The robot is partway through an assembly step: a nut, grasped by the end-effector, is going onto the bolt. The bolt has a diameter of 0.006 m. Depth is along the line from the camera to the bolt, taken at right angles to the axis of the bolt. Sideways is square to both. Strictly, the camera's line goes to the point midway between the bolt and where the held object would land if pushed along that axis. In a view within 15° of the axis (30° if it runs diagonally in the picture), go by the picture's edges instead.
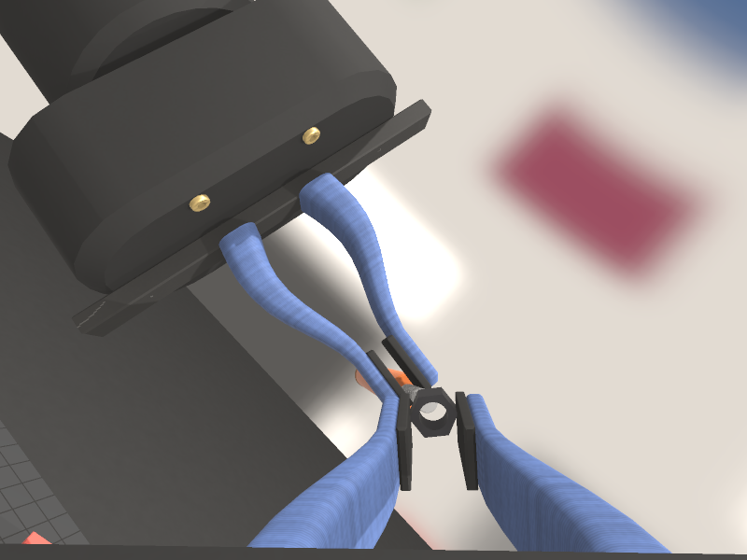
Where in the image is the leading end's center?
[432, 407]
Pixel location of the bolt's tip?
[427, 401]
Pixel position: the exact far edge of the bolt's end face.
[437, 406]
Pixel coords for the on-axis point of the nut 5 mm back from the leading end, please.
[433, 416]
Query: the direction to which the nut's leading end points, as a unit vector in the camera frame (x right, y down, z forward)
[0.11, -0.09, 0.99]
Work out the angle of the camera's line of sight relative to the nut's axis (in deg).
22 degrees
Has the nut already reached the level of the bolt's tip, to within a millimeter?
No
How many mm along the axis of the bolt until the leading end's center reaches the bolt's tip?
10.3 mm
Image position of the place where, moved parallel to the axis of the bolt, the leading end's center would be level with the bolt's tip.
[420, 401]
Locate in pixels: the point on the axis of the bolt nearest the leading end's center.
[439, 407]
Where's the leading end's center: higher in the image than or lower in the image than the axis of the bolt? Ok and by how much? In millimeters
Lower, 0.7 mm
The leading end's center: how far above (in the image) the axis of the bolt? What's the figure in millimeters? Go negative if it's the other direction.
-0.7
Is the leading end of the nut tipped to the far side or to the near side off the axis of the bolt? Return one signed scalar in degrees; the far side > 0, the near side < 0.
8
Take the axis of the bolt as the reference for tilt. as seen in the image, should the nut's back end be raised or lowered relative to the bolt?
it should be raised.
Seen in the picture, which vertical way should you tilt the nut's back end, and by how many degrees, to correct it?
Up, 20°
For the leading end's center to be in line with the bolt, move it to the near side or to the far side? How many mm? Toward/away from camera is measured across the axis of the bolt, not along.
Far side, 1.6 mm
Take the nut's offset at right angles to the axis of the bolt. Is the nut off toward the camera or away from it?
toward
